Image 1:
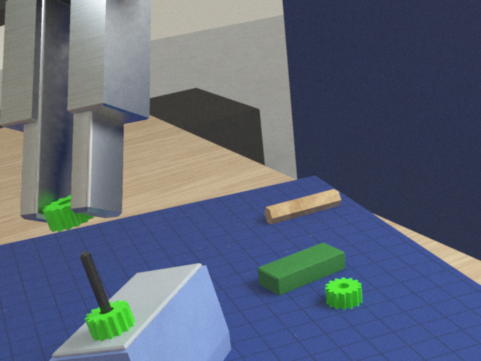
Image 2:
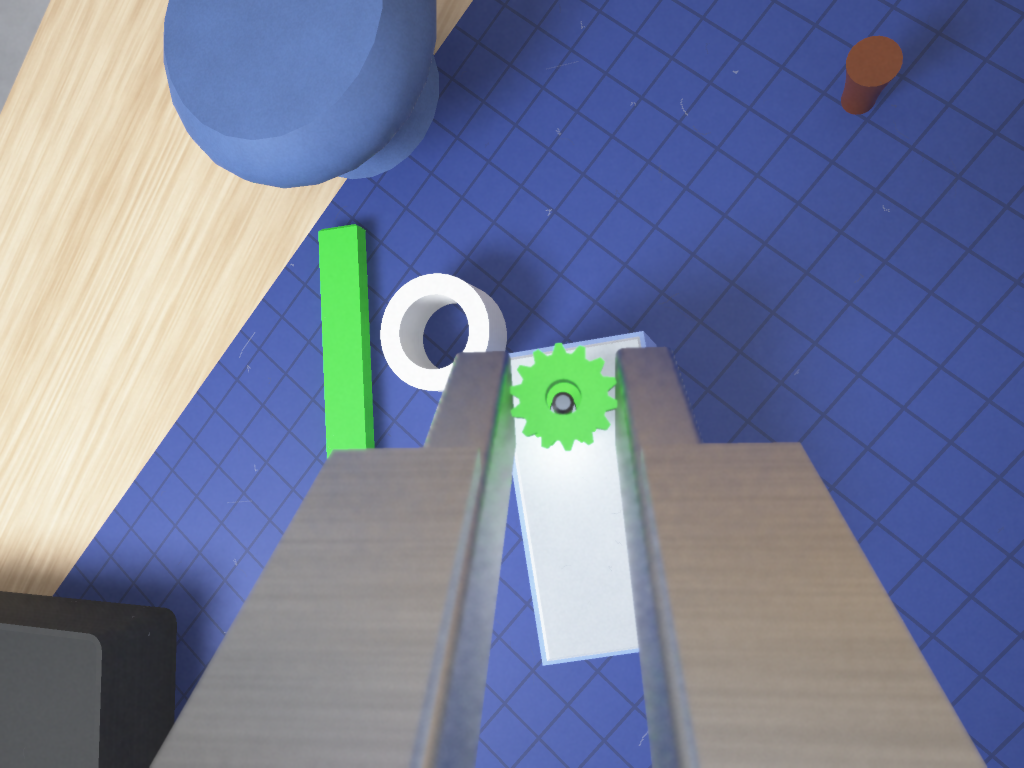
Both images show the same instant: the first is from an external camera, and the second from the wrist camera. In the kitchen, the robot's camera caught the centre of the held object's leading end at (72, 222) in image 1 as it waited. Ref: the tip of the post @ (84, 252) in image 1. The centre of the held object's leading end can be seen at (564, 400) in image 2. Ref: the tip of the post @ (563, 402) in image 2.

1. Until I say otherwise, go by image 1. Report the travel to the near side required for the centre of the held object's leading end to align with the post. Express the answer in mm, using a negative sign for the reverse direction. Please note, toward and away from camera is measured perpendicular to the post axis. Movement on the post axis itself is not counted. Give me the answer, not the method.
0

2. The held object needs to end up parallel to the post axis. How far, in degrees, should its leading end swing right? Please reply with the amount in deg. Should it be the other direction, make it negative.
1

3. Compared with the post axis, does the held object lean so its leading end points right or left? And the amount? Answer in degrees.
left, 1 degree

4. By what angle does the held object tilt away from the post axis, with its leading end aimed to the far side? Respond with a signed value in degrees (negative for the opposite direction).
1

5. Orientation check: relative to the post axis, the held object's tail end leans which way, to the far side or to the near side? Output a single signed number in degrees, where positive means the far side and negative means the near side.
-1

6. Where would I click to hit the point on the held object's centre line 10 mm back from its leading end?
(65, 202)

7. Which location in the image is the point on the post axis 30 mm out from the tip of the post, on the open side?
(61, 192)

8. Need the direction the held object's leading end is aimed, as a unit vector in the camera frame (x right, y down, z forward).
[0.29, 0.92, 0.25]

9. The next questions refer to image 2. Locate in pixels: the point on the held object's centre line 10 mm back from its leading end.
(563, 396)

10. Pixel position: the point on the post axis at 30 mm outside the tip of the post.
(562, 393)

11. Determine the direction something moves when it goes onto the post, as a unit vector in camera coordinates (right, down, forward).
[0.07, 0.08, 0.99]

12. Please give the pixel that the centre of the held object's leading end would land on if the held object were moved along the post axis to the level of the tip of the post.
(564, 403)

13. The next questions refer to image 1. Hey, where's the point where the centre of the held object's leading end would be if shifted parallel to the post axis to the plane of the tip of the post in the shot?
(84, 252)
